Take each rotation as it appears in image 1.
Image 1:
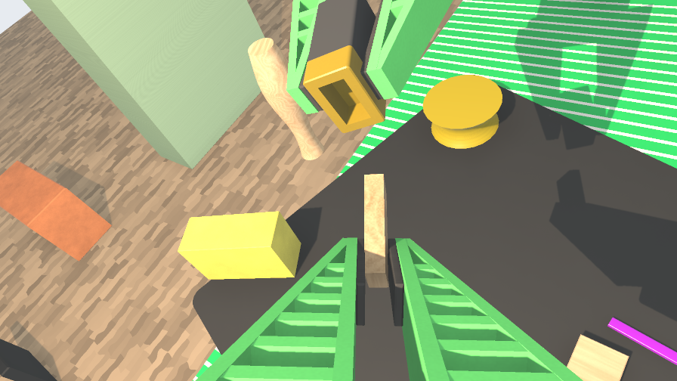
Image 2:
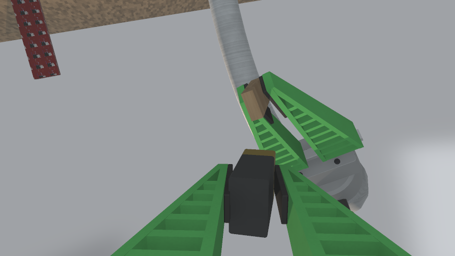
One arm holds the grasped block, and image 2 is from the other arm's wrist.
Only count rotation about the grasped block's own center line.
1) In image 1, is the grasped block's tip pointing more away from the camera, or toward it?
away

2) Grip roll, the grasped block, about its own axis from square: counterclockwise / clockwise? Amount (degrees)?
7° counterclockwise

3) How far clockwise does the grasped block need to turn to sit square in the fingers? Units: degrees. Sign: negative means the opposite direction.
7
